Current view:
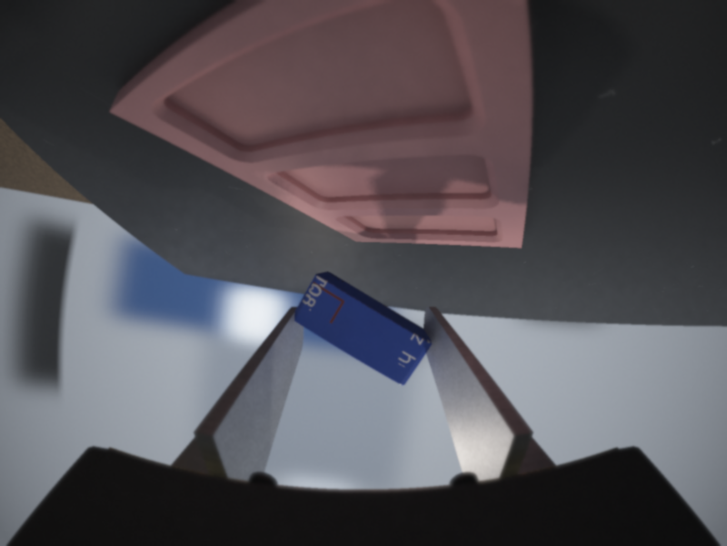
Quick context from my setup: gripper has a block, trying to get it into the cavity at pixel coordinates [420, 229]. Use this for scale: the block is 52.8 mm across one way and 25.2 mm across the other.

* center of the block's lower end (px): (376, 304)
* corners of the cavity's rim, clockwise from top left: (337, 218), (494, 219), (497, 241), (368, 237)
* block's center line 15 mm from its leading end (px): (357, 334)
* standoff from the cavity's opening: 28 mm
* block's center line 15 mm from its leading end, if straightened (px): (371, 340)
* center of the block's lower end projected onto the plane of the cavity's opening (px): (384, 238)

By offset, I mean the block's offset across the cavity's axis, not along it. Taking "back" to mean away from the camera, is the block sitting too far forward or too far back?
too far back

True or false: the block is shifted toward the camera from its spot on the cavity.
False

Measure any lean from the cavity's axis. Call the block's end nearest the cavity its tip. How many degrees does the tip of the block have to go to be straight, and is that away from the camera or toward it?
10°, away from the camera

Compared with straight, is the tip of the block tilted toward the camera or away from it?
The tip is tilted 10° toward the camera.

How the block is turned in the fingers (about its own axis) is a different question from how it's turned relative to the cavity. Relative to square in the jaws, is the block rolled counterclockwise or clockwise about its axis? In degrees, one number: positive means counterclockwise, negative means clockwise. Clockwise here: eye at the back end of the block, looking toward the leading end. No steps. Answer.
6

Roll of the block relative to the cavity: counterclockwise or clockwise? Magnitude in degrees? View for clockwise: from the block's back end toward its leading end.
24° clockwise

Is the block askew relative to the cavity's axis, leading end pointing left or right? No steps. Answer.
right
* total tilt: 26°
